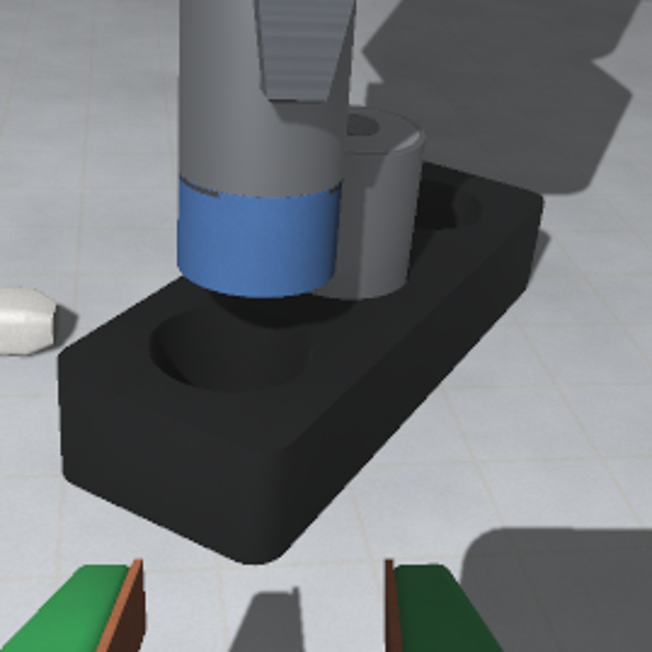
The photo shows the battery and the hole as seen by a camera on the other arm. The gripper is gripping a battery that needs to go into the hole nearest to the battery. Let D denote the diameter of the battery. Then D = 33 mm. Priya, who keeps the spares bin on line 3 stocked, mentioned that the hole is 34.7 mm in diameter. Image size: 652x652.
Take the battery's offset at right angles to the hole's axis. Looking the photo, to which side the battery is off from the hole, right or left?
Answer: Right
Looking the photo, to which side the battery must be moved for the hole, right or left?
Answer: Left
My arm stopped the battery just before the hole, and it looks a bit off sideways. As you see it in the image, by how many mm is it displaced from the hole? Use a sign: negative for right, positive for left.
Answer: -4 mm
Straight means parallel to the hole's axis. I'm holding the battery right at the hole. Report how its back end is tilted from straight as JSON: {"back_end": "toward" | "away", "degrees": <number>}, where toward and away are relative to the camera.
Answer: {"back_end": "away", "degrees": 4}
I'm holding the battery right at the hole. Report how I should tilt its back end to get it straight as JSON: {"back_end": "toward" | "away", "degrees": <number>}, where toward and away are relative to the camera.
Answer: {"back_end": "toward", "degrees": 4}
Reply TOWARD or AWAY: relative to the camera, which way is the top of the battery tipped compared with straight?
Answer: AWAY
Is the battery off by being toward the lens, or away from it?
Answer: Away from the lens, 7 mm.
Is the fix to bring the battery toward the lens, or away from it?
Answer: Toward the lens, 7 mm.
